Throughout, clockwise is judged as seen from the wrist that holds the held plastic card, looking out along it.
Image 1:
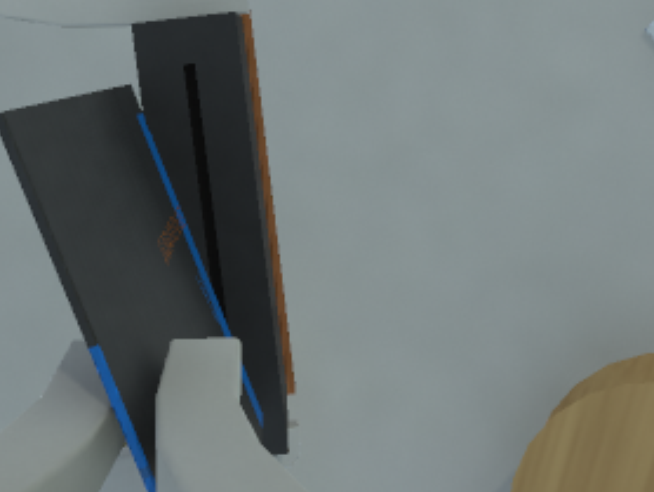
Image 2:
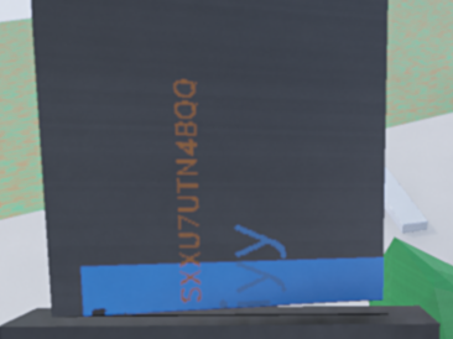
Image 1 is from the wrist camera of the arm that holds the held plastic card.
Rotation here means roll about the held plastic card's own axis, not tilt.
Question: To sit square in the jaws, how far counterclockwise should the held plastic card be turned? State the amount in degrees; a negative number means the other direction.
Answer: -21.0

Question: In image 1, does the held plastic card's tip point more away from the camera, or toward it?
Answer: away
